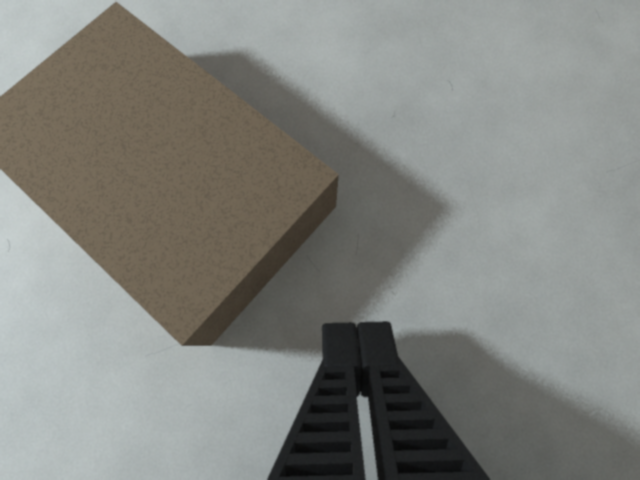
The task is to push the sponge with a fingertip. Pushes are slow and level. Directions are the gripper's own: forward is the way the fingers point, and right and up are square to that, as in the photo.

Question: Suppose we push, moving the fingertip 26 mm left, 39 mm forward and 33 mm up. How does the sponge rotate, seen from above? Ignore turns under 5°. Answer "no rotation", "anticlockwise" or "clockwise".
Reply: anticlockwise

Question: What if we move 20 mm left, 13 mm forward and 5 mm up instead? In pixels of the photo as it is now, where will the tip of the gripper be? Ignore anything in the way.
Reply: [294, 299]

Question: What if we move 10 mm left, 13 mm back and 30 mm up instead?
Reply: [325, 298]
